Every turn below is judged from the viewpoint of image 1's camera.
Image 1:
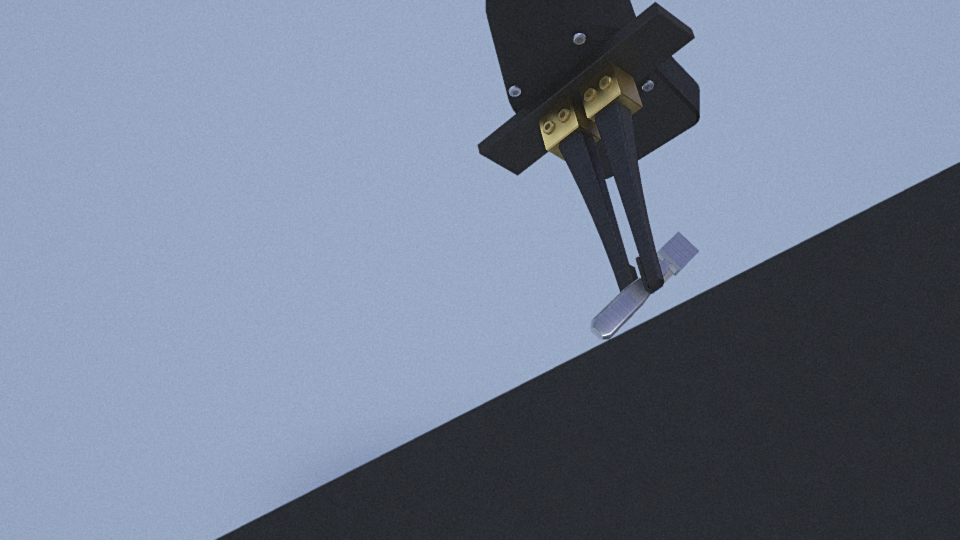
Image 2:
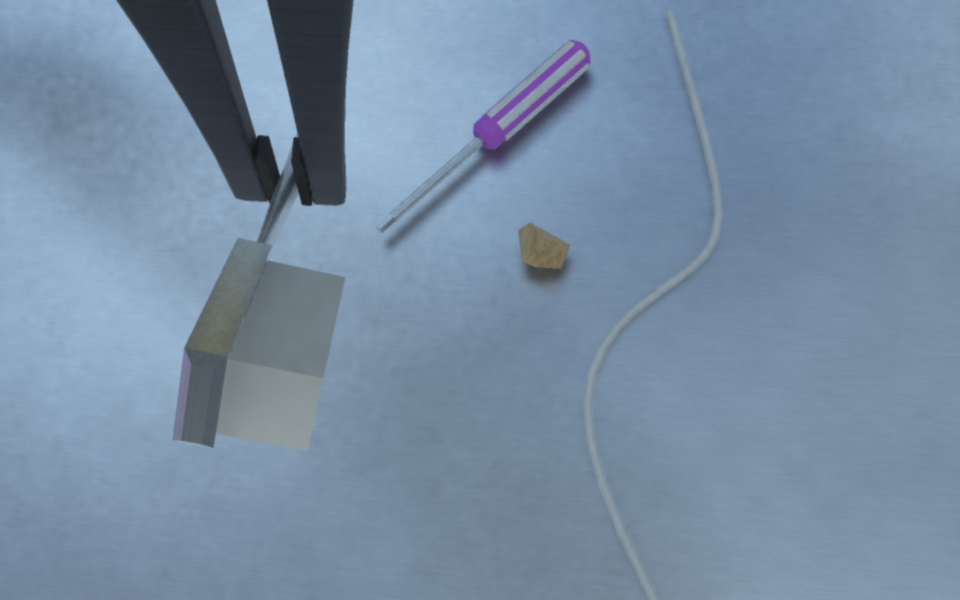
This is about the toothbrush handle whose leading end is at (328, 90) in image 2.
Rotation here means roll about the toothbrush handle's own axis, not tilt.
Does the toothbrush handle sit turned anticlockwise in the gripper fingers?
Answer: Yes

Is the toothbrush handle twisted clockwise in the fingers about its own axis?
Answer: No

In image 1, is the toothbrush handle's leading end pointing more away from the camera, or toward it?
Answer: Toward

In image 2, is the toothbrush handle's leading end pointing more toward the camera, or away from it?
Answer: Away
